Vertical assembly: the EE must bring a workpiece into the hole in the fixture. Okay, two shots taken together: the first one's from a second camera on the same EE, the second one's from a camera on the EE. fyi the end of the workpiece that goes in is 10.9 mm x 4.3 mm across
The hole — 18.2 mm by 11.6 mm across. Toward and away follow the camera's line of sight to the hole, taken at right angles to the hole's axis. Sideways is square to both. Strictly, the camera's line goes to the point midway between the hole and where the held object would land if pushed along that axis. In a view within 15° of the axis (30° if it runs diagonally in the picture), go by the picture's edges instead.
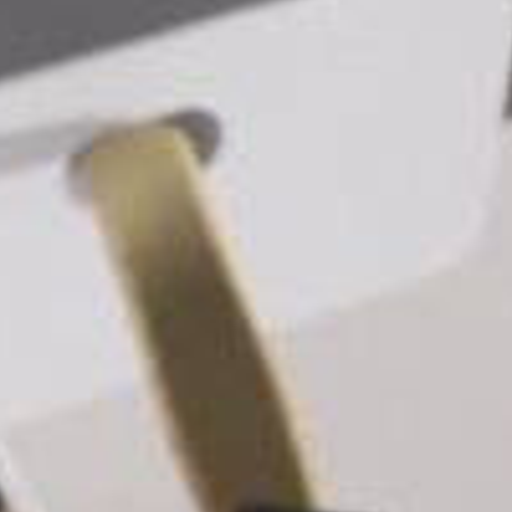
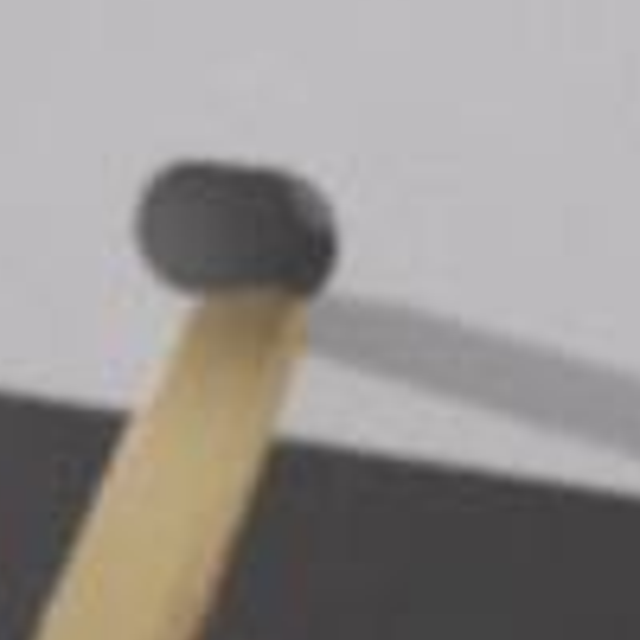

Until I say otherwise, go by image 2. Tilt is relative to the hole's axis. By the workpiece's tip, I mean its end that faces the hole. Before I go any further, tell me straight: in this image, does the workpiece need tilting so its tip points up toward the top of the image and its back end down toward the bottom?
No
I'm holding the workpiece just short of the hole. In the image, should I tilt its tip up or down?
Down
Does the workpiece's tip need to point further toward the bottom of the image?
Yes
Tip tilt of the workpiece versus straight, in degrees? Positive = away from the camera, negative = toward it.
+3°
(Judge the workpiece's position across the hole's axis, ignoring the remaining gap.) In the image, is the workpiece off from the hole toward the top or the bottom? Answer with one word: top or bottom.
bottom
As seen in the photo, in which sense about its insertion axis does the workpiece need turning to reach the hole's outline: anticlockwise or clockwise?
clockwise
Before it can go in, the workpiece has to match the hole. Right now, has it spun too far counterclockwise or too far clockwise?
counterclockwise
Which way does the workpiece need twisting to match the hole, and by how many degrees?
Clockwise, 9°
